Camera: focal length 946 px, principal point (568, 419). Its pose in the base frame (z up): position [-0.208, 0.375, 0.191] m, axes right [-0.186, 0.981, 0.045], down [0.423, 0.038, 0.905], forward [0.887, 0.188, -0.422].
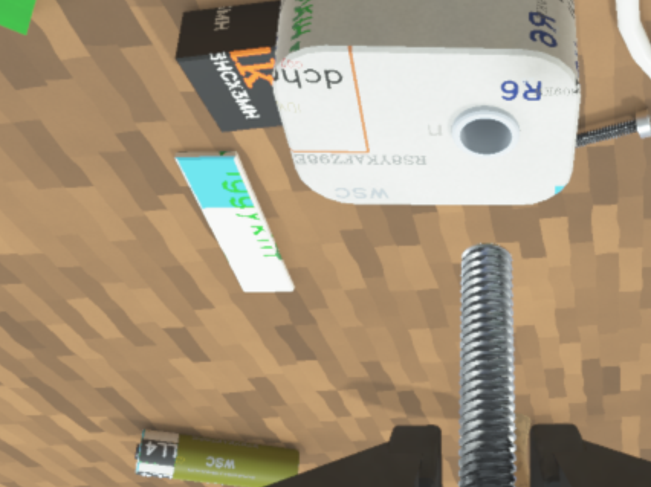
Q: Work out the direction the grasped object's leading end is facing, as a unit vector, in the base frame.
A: [0.04, 0.01, -1.00]
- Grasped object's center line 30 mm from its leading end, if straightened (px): (488, 434)
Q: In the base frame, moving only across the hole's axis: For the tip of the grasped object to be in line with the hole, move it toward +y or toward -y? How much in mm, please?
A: +y, 1 mm
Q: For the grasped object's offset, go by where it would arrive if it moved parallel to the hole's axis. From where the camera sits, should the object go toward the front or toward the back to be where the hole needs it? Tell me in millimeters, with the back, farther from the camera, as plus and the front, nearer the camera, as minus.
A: +8 mm
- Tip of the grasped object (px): (486, 256)
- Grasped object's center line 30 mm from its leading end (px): (487, 430)
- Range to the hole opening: 17.5 cm
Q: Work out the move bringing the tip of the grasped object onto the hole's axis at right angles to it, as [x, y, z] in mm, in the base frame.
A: [8.2, 1.0, 0.0]
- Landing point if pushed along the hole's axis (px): (485, 102)
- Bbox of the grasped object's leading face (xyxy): [462, 241, 511, 271]
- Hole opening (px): (486, 136)
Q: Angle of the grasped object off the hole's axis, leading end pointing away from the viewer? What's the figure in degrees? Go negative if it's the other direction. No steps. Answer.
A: 2
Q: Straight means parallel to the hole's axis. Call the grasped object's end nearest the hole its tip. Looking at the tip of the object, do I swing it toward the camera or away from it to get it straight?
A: Toward
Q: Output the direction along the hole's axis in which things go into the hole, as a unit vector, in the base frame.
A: [0.00, 0.00, -1.00]
